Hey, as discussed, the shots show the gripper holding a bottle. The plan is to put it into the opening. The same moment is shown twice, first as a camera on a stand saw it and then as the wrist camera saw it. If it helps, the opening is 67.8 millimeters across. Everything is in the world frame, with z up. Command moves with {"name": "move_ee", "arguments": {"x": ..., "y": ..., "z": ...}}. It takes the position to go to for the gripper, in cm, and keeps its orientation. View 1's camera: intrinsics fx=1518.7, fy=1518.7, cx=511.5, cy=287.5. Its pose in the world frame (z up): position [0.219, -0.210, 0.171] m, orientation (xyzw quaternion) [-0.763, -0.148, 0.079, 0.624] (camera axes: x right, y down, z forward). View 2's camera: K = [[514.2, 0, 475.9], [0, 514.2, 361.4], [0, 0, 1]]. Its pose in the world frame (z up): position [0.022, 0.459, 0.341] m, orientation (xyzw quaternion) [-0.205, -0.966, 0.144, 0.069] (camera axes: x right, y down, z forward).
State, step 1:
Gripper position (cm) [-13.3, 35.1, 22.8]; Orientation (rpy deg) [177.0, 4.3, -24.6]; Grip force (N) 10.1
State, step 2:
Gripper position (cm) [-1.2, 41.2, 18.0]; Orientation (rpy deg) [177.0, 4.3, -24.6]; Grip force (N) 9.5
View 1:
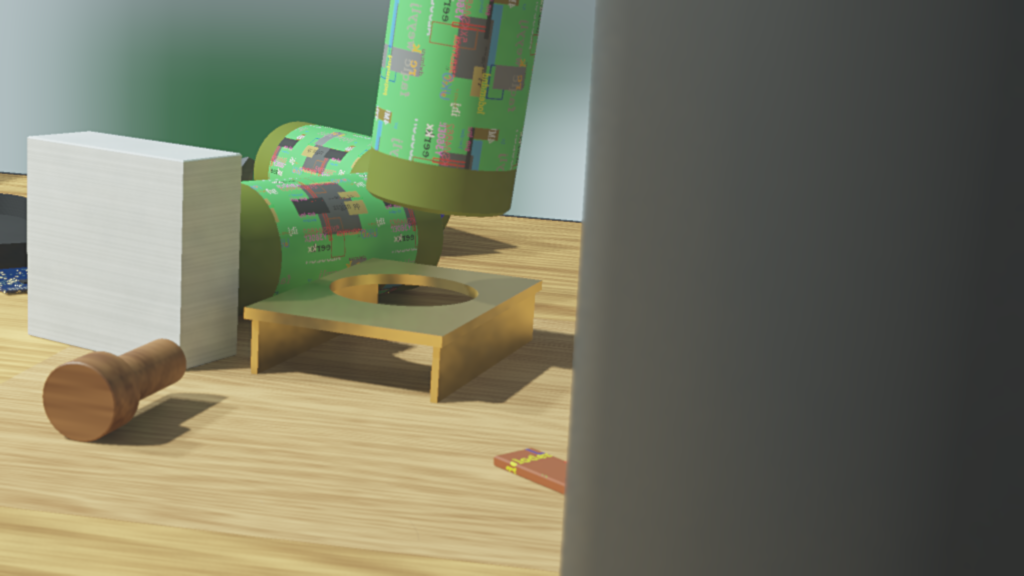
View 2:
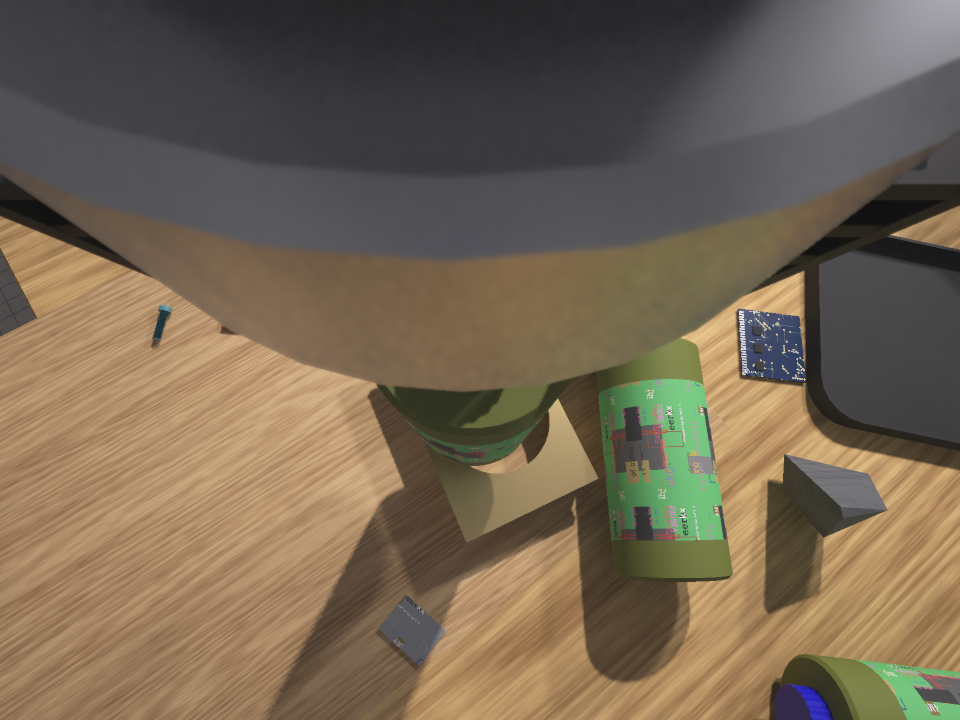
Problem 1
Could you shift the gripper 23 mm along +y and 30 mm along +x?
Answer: {"name": "move_ee", "arguments": {"x": 1.8, "y": 43.5, "z": 18.0}}
